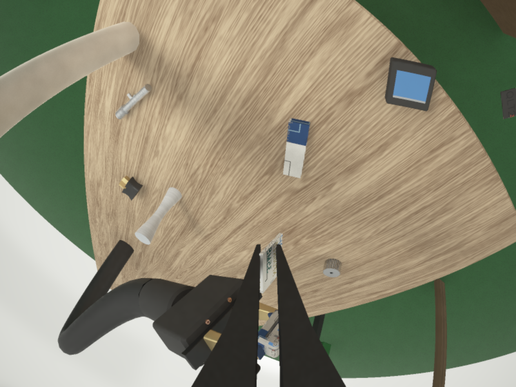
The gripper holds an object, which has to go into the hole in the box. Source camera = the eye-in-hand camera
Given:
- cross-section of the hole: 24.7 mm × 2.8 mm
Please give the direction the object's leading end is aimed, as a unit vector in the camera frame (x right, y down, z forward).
[0.02, 0.90, 0.43]

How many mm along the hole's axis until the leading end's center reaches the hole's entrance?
55 mm

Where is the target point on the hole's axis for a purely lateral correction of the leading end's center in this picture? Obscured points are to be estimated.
(275, 278)

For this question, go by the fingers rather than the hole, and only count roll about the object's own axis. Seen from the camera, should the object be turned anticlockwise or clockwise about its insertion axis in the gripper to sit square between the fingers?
Anticlockwise

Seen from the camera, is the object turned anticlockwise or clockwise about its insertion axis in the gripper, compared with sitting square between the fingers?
Clockwise

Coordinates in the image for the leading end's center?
(270, 281)

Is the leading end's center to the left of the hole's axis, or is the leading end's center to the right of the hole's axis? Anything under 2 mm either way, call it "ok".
left

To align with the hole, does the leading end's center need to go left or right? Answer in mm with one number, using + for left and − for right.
-3

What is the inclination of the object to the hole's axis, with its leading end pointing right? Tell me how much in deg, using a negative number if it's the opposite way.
0

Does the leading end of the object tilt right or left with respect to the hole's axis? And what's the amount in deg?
0 degrees

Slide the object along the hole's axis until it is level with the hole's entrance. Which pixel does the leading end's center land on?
(269, 329)

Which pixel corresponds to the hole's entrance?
(273, 326)

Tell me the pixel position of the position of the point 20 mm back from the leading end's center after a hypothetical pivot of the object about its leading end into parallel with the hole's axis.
(271, 258)

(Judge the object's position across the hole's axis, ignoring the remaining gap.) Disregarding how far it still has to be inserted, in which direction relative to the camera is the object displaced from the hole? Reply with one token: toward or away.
toward

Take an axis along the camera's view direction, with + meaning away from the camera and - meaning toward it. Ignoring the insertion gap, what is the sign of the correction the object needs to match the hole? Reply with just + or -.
+

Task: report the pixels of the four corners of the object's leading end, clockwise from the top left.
(278, 270), (280, 271), (262, 293), (260, 292)

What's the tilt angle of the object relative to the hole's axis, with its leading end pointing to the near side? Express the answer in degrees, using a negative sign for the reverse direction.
0

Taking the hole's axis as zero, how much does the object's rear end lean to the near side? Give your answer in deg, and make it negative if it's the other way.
0
